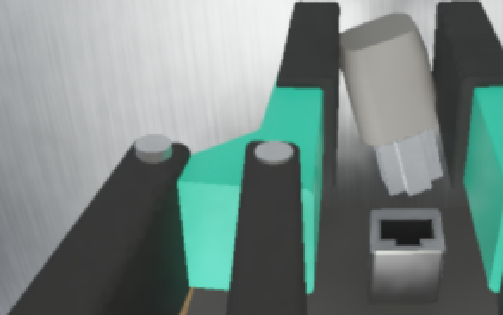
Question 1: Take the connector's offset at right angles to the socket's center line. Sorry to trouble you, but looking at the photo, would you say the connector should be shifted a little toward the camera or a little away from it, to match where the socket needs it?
away
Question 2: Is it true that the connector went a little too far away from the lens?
No
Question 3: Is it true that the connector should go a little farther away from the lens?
Yes
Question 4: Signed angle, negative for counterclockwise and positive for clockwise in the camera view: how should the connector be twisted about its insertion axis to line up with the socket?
15°
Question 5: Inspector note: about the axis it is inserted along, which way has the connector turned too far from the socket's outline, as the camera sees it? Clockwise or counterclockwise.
counterclockwise
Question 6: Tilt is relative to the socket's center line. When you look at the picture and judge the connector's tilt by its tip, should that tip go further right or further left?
The tip should go further left.
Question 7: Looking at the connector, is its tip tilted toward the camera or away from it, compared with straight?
away
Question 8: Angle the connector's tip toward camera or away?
toward
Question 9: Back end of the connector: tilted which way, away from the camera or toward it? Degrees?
Toward the camera, 4°
